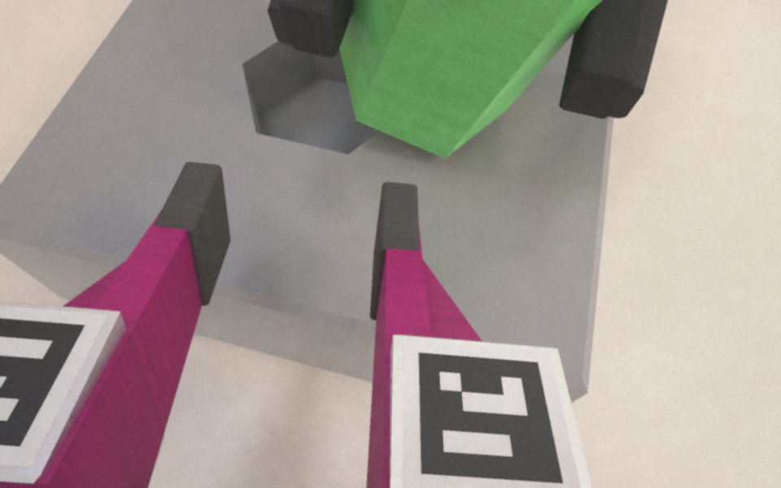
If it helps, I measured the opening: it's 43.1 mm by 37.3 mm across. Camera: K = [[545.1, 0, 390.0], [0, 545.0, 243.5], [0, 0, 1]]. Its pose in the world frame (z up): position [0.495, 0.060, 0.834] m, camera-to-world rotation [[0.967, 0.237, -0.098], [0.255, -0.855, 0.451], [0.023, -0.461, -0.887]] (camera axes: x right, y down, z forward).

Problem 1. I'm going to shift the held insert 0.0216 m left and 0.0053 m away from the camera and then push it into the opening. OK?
Not yet. Swing the held insert's back end 15° left and 9° away from the camera, pivoting on its bottom. Then make that move, and slide it straight in.
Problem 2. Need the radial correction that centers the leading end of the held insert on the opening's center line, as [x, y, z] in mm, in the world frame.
[-22.3, -0.8, 0.0]
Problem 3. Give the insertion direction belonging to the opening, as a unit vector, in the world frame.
[0.00, 0.00, -1.00]
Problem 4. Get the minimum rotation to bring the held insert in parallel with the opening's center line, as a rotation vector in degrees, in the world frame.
[-5, -17, 0]
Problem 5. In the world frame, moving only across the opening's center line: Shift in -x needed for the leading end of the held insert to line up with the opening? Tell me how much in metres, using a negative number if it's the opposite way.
0.0223
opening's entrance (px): [327, 82]
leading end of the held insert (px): [422, 75]
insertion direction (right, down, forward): [-0.02, 0.46, 0.89]
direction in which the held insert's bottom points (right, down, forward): [-0.28, 0.31, 0.91]
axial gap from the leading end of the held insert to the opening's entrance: 0.0079 m
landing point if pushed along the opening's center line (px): [420, 100]
